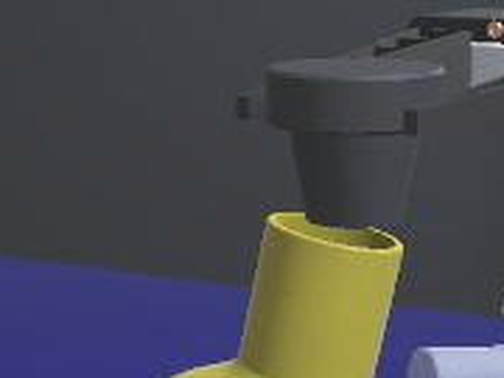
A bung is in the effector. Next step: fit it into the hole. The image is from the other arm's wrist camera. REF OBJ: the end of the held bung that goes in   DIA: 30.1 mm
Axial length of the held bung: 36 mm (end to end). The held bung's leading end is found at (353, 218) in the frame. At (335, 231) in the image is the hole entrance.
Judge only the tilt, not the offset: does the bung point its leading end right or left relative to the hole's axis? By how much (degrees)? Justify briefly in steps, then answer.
Leading end at (353, 218)
30 mm back along its center line: (354, 93)
If it were straight, that would be at (381, 95)
The difference has a component of 26.6 px left
At about 4.27 px/mm, that's 26.6 / 4.27 = 6.2 mm
Its back end leans asin(6.2 / 30) = 12° that way, so its leading end points right
So: right, 12°
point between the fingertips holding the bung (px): (323, 115)
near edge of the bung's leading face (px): (352, 229)
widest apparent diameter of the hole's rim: 124 px
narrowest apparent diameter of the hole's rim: 23 px
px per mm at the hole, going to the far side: 0.8
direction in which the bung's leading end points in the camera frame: [0.00, 0.97, 0.26]
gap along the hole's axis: 5.4 mm
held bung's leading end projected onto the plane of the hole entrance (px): (349, 240)
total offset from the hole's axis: 8.6 mm
